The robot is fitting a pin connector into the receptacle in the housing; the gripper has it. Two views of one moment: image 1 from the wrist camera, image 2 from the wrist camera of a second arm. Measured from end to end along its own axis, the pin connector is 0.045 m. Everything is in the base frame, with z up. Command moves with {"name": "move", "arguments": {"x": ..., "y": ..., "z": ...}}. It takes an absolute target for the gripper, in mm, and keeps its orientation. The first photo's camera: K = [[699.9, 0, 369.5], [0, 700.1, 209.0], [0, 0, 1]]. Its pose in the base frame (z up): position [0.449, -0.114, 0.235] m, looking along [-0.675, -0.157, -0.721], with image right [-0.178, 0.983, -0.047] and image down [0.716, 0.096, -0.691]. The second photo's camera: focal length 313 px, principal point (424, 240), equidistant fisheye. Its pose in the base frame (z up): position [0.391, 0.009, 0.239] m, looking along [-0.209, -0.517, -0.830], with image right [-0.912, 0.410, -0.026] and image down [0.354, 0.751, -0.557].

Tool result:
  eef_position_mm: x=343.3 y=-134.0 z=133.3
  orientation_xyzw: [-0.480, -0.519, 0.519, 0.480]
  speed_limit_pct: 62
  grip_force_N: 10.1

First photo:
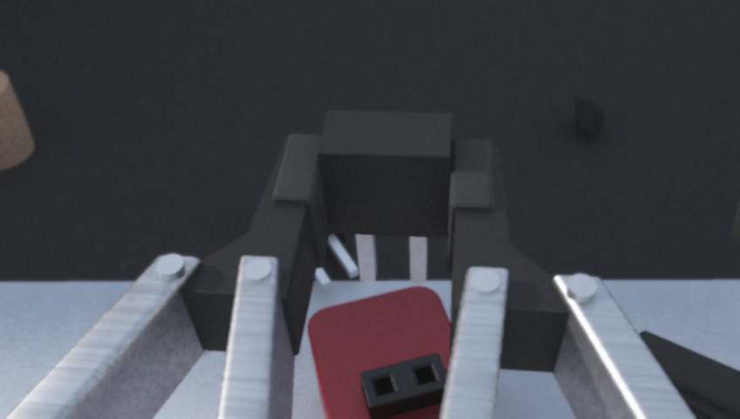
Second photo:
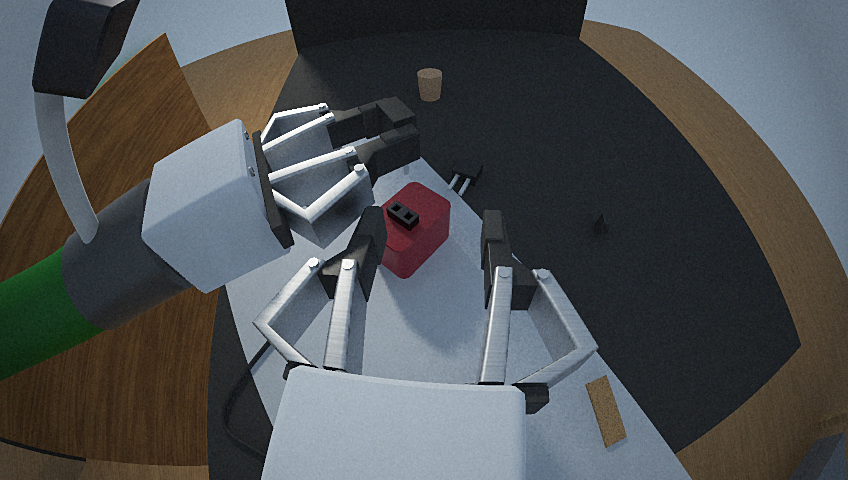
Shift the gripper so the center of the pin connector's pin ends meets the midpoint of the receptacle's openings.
{"name": "move", "arguments": {"x": 347.3, "y": -131.1, "z": 93.2}}
